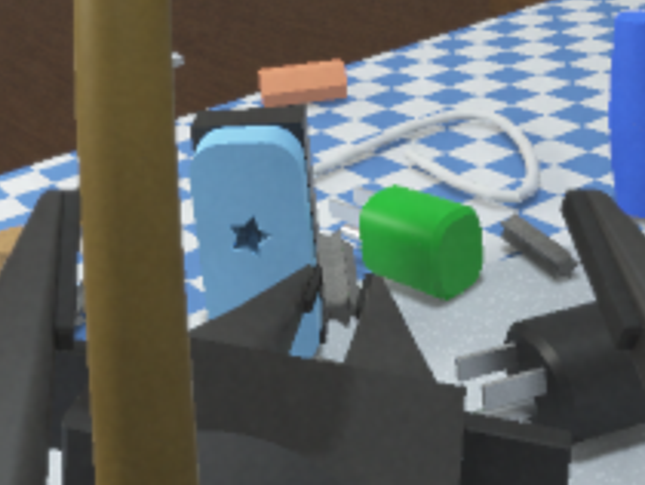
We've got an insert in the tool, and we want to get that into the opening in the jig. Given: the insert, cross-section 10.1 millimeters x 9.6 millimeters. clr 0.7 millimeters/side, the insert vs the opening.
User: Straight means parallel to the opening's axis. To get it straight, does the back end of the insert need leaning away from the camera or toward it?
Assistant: Toward the camera

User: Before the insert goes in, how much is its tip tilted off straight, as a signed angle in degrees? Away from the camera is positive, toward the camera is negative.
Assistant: -3.0°

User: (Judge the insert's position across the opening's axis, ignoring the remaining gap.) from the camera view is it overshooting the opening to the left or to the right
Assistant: to the right

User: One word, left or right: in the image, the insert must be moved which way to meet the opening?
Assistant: left

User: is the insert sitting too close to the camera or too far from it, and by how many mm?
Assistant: too close to the camera, 6 mm

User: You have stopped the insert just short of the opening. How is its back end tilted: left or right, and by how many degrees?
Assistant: Right, 6.8°

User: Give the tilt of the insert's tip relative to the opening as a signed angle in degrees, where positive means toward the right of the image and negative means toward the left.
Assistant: -6.8°
